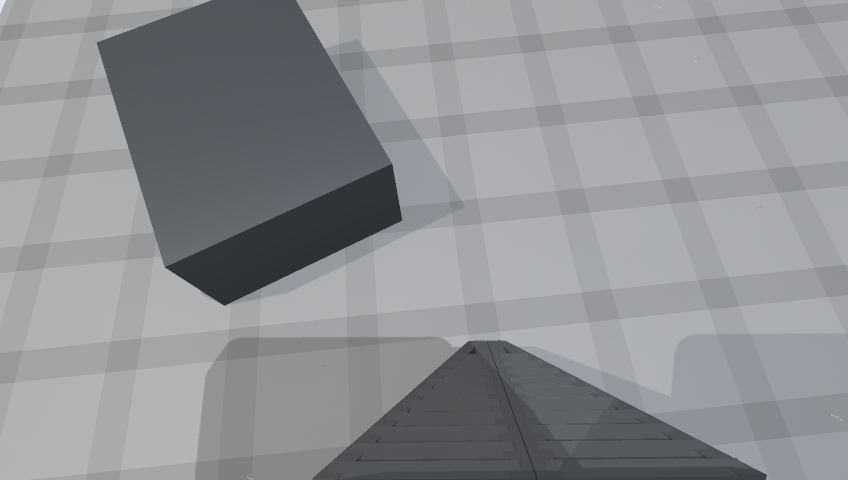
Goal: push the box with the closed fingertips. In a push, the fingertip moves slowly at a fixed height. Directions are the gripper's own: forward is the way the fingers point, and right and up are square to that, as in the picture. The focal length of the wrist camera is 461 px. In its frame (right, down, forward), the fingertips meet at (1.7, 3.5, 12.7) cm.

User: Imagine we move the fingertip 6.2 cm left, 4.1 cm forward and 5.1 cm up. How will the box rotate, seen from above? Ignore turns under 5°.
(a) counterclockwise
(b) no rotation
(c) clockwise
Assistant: b

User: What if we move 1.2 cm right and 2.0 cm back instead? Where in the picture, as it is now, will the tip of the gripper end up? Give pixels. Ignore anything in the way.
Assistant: (548, 414)

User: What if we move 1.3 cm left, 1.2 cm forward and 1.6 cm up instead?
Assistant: (438, 298)
